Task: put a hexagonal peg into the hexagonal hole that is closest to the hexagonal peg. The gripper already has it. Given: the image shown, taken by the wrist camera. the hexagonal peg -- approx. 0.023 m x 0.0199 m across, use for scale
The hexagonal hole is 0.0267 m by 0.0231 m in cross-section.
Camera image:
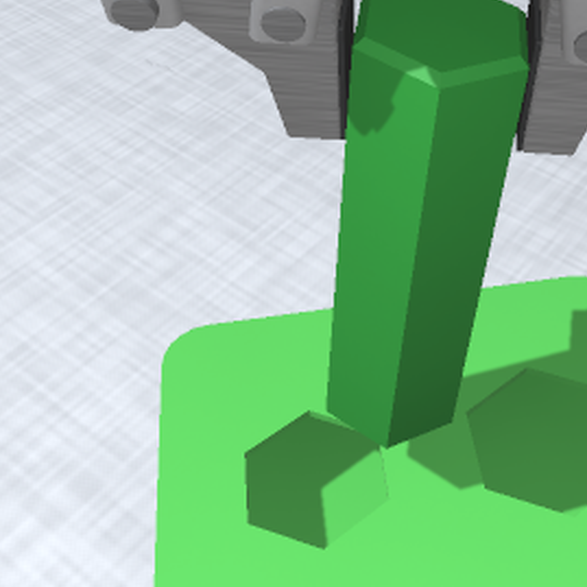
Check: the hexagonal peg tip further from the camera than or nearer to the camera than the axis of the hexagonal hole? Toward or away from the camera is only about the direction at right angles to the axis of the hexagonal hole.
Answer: Further
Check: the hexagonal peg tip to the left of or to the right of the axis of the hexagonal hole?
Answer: Right
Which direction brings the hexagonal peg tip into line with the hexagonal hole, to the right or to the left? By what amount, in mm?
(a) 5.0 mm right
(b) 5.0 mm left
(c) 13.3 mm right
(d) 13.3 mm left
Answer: d
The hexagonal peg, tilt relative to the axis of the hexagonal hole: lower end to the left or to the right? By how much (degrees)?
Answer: 5 deg left
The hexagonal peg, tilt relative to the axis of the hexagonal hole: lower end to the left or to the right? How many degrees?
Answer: 5 deg left
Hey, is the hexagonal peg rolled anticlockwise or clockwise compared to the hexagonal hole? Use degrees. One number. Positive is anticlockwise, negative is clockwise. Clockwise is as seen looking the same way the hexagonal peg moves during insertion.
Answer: -13
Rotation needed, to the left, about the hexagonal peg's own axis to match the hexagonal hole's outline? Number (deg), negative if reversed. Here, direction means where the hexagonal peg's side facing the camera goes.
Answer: -13
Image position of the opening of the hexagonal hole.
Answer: (315, 475)
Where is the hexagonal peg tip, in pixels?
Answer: (391, 390)
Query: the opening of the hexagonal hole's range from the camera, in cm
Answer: 17.6 cm
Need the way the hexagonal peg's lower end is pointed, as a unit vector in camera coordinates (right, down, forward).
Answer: [-0.13, 0.76, 0.64]
